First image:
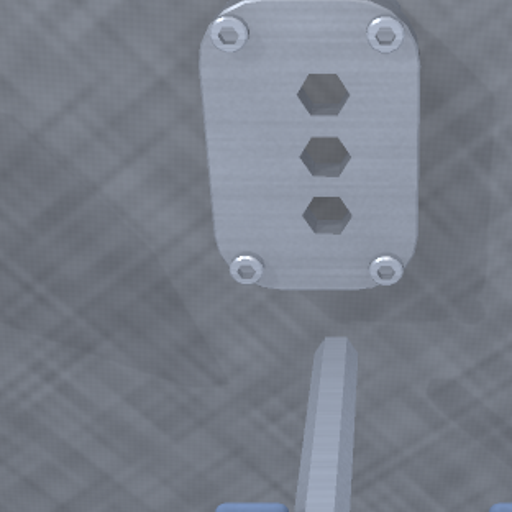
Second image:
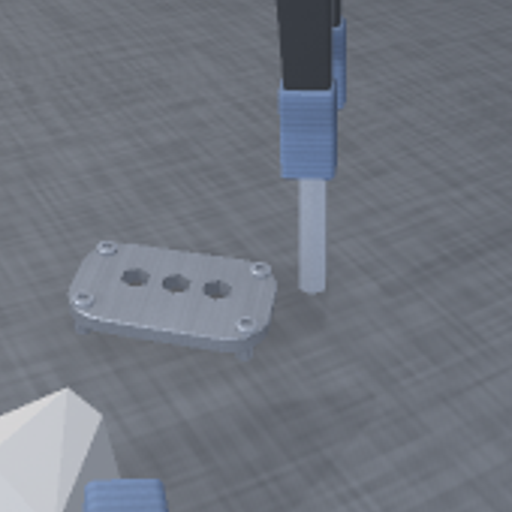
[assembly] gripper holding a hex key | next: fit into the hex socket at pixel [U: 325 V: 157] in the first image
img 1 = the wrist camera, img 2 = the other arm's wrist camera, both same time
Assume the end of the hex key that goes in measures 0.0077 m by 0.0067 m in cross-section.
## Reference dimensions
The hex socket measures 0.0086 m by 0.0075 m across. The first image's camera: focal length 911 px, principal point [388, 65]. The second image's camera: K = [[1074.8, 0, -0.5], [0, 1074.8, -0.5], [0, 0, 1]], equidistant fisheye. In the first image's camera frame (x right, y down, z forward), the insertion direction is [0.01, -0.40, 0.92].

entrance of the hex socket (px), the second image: [176, 283]

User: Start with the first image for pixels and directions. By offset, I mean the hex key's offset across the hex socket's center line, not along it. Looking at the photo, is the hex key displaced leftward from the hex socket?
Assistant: No

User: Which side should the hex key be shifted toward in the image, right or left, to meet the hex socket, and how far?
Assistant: Left, 5.6 mm
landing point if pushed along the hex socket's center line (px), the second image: [311, 299]
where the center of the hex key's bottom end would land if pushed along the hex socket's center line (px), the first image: [337, 335]
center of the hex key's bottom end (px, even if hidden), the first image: [336, 352]
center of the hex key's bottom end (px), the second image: [312, 286]

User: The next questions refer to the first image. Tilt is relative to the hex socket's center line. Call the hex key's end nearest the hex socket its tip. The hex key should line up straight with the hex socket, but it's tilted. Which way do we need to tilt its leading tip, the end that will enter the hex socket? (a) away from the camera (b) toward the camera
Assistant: b
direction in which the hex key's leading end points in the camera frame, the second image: [0.14, 0.93, 0.35]
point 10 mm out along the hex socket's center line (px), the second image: [177, 254]
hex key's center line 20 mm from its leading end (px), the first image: [329, 429]
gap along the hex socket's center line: 4.4 mm
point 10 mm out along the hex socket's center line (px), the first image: [320, 188]

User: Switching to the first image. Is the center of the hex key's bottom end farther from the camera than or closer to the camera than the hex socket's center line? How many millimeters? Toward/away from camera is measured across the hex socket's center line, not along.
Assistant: 36.4 mm farther

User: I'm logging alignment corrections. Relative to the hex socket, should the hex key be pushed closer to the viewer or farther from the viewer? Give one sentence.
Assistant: It should be pushed closer to the viewer.
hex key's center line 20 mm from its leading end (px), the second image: [313, 224]
